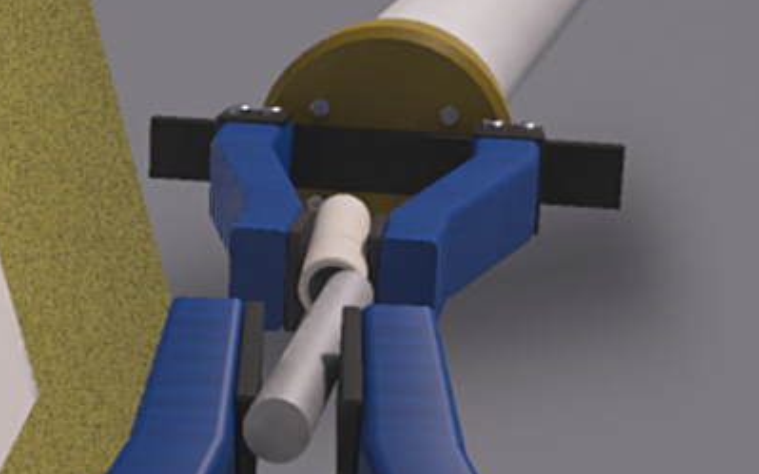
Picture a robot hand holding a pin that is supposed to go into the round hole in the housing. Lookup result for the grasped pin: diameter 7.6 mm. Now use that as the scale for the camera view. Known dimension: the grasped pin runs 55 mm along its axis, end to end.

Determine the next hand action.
Tilt the pin's rear end 7 degrees to the right, pivoting on its leading end. Move the pin 2.7 mm to the left. Then slide it straight in.

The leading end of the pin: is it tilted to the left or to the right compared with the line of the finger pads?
Right

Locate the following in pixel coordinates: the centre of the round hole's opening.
[332, 289]

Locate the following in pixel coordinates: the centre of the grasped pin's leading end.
[348, 294]

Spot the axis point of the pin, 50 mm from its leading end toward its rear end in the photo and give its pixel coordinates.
[285, 413]

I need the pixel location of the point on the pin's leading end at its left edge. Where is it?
[324, 290]

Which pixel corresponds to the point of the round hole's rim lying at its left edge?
[307, 286]

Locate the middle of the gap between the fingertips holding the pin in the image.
[301, 354]

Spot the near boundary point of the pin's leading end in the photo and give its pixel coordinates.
[351, 271]

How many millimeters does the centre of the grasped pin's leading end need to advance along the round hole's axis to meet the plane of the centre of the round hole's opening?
1.6 mm

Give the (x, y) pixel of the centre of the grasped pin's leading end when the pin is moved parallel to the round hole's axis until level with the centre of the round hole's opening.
[349, 291]
